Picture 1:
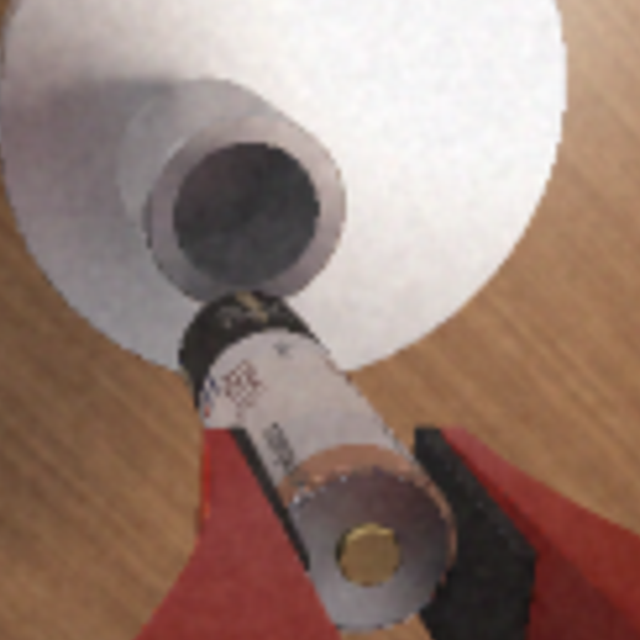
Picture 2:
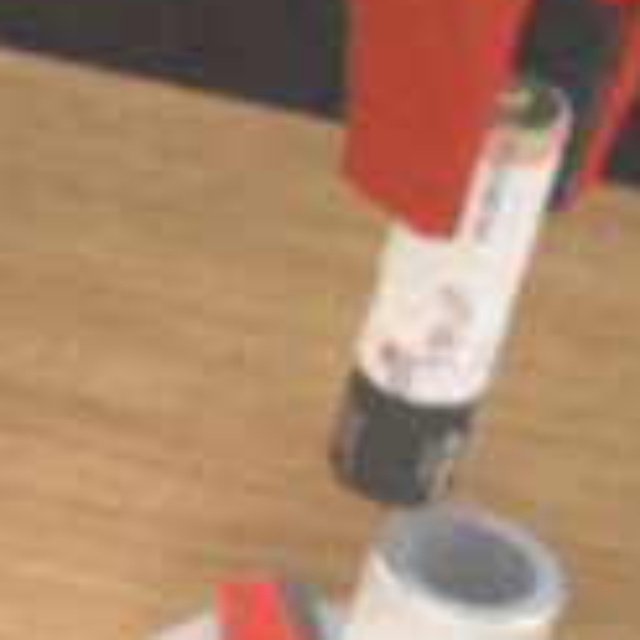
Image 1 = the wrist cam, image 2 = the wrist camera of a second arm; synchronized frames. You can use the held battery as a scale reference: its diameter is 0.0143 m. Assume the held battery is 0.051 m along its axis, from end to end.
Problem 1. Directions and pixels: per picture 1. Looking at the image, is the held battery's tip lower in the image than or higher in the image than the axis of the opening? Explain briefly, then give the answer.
Leading end at (244, 353), opening at (245, 214)
Gap along the axis ≈ 2.4 mm
Pushed straight in, it lands at (239, 347)
Its miss has a component of 132.7 px toward the bottom of the picture
Scale that way ≈ 8.95 px/mm
Offset = 132.7 / 8.95 = 14.8 mm
So: Lower
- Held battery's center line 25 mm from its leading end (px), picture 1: (294, 435)
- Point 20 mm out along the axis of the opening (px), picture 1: (285, 261)
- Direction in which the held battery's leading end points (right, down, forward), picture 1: [0.01, -0.31, 0.95]
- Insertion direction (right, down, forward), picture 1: [0.01, -0.31, 0.95]
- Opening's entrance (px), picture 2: (469, 563)
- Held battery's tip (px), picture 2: (388, 472)
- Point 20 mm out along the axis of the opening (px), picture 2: (516, 421)
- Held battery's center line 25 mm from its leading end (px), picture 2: (443, 294)
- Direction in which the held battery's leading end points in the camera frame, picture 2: [-0.13, 0.79, 0.60]
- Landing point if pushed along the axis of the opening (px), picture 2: (383, 488)
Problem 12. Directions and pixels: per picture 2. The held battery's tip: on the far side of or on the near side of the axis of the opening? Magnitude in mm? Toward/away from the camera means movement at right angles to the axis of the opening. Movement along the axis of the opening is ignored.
Far side, 9.1 mm
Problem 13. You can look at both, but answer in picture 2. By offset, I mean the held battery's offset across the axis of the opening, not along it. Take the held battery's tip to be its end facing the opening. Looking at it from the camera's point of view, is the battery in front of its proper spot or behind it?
behind
